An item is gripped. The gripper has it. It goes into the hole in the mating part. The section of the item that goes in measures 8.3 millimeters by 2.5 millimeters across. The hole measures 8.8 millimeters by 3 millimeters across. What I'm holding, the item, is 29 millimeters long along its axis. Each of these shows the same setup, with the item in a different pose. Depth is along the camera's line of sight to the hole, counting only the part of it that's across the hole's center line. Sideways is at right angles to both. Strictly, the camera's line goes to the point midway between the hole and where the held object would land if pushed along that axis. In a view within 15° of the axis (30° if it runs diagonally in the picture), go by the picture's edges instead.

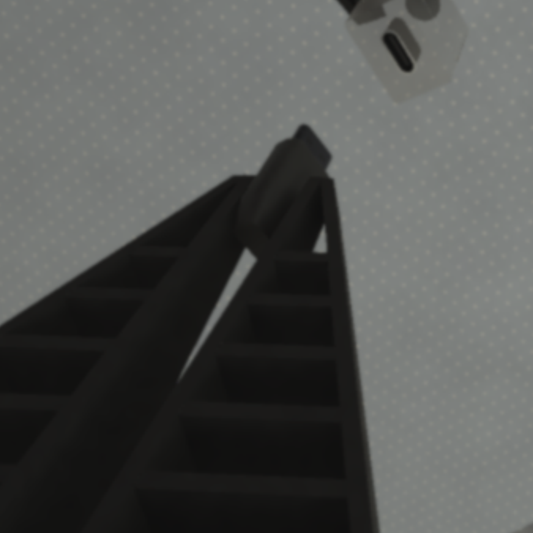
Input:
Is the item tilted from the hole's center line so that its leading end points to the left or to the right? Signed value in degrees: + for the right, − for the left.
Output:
0

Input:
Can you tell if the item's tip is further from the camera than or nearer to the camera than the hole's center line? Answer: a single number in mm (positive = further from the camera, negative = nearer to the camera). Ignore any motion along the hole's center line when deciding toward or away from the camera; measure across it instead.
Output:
12

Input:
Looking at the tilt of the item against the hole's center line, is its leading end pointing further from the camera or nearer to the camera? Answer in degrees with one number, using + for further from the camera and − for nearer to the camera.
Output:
0

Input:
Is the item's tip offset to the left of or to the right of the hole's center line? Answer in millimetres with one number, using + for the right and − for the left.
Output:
-5

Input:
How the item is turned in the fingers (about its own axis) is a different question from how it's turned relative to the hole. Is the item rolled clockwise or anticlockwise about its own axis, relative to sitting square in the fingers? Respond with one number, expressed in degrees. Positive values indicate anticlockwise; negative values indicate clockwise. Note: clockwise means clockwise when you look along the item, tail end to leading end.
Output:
28
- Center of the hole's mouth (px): (398, 52)
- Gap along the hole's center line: 21 mm

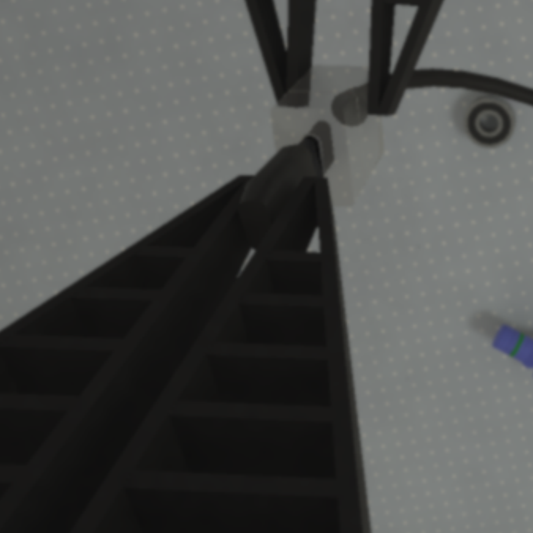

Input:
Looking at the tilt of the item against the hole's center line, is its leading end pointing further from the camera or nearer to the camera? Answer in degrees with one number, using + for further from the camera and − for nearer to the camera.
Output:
6

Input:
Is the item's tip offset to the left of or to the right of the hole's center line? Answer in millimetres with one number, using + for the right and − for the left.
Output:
0

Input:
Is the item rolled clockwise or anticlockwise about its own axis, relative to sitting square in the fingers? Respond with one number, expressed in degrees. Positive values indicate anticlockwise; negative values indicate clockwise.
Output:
11
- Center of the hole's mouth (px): (312, 158)
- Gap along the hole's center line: 1 mm

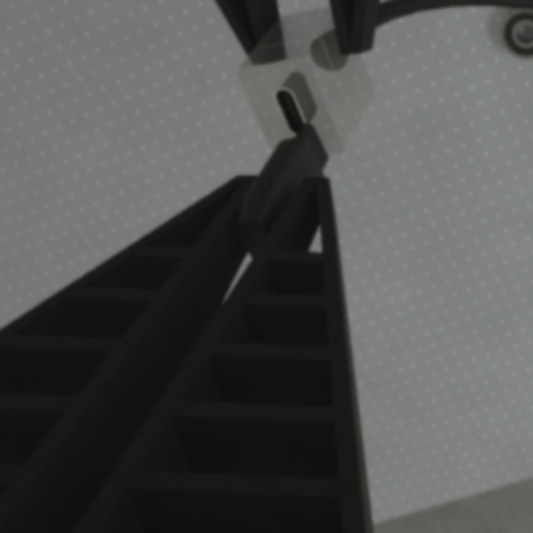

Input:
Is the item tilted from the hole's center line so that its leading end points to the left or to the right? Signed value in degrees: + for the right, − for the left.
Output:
0

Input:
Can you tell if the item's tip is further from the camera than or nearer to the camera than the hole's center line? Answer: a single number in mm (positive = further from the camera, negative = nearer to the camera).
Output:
2

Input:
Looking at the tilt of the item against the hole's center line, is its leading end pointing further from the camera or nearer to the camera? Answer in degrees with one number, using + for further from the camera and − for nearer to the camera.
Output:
0

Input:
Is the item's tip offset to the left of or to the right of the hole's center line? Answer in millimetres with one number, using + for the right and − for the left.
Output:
6

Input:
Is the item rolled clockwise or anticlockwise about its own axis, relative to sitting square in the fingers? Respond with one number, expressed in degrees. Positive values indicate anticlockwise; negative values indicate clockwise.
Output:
15
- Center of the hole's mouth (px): (291, 112)
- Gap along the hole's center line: 2 mm

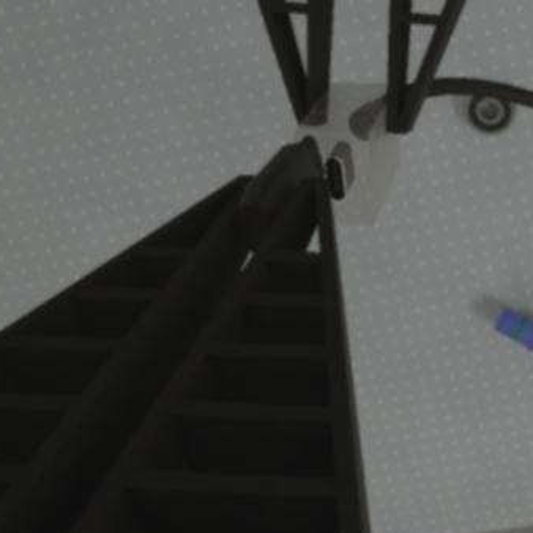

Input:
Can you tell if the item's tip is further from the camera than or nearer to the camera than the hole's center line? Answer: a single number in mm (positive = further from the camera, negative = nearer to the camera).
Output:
-4

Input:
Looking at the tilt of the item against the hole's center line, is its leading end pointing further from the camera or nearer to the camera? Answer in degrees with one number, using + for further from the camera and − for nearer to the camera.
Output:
5

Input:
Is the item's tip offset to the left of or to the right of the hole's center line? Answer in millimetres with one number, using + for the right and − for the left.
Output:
-5

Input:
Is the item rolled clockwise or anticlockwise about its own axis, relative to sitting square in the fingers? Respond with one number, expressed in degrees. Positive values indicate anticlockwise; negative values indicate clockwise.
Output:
10
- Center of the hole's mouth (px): (335, 179)
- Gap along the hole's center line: 3 mm

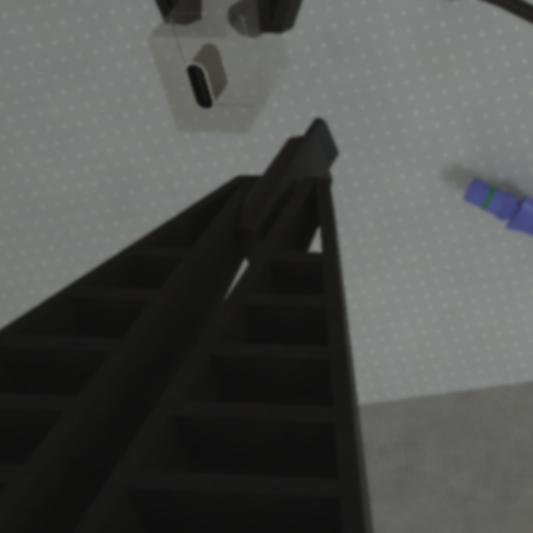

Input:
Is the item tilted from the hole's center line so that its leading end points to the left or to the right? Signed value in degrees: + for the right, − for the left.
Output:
5

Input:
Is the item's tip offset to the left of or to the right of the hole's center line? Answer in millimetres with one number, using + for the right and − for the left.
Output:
22

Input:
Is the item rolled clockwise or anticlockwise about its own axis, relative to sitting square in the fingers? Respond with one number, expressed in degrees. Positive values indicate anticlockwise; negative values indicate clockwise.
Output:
11
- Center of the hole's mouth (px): (200, 86)
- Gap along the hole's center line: 1 mm

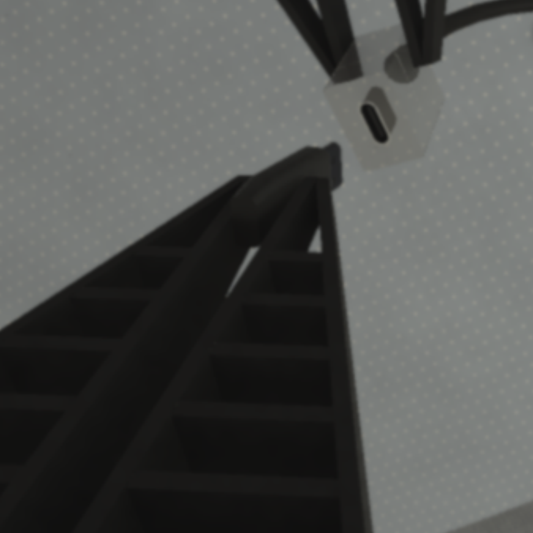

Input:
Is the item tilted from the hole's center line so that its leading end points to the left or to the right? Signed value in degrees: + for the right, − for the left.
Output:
15

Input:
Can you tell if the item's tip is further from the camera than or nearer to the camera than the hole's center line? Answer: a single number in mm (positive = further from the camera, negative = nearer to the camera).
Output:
3

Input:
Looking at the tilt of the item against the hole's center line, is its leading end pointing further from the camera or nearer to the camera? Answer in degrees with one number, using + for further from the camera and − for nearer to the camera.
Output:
8

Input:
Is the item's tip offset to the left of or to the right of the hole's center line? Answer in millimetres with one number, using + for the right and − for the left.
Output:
-3

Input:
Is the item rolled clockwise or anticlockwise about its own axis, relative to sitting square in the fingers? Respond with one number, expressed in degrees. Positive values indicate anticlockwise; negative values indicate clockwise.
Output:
-1
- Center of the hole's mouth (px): (374, 123)
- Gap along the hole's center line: 13 mm
